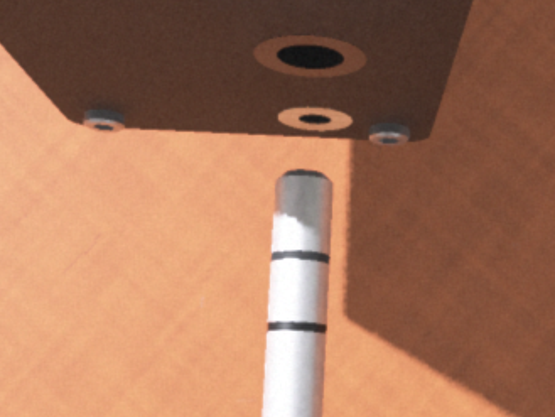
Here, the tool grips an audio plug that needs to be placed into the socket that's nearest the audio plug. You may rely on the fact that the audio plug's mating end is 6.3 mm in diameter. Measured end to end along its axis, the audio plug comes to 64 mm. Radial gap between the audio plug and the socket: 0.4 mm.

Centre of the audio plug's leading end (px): (305, 174)
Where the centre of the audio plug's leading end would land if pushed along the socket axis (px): (309, 78)
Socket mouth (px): (310, 56)
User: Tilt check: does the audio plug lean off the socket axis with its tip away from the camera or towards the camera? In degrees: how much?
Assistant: 0.0°
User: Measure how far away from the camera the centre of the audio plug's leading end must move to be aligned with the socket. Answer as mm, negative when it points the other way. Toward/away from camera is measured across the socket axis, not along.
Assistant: -6.8
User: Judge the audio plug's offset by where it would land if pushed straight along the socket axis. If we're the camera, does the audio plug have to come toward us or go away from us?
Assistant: toward us
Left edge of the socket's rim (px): (276, 54)
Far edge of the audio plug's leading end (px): (304, 179)
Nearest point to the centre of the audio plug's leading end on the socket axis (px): (305, 158)
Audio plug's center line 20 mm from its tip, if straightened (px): (295, 357)
